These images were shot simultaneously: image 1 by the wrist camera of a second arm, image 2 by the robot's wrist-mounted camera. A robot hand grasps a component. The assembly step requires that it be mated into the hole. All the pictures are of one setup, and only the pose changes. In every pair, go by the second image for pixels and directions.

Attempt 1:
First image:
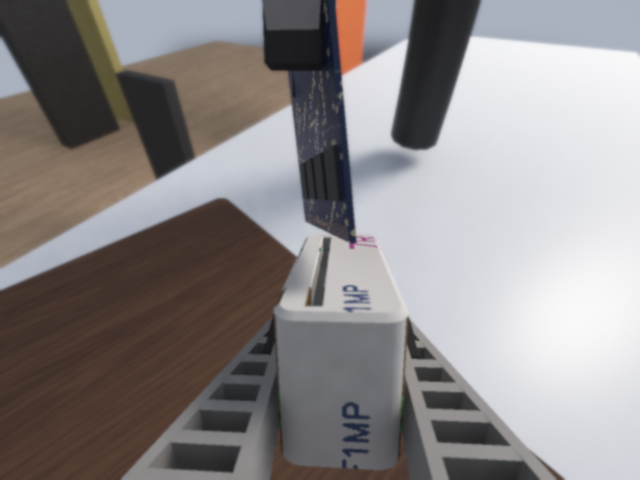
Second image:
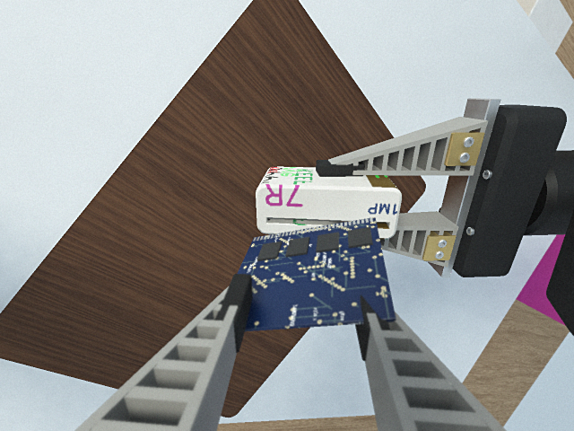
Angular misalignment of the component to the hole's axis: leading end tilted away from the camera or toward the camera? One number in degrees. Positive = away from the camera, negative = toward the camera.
-5
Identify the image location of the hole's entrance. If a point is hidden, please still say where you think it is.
(326, 223)
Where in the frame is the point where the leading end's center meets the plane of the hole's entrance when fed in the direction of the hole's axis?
(311, 222)
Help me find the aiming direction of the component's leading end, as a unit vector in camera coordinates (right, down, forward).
[0.17, -0.50, 0.85]

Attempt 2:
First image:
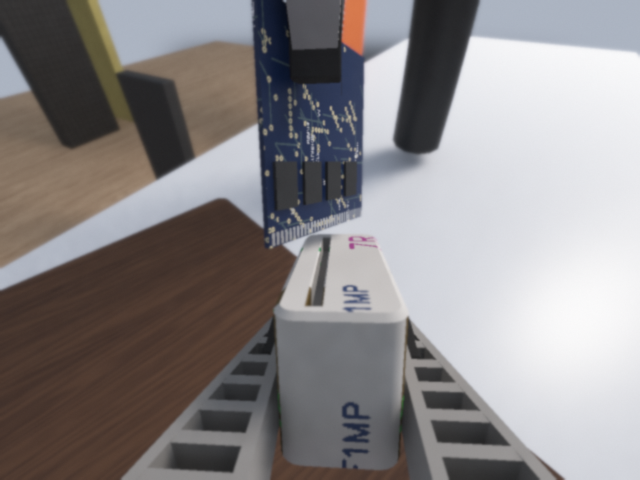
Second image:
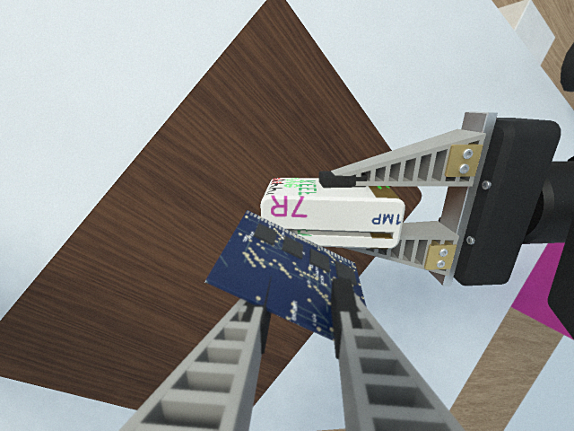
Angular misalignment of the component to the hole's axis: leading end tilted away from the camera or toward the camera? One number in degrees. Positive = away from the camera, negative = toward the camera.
0
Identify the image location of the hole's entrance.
(331, 233)
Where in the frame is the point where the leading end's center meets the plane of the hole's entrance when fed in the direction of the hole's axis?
(301, 232)
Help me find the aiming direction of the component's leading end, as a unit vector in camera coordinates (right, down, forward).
[0.09, -0.39, 0.92]
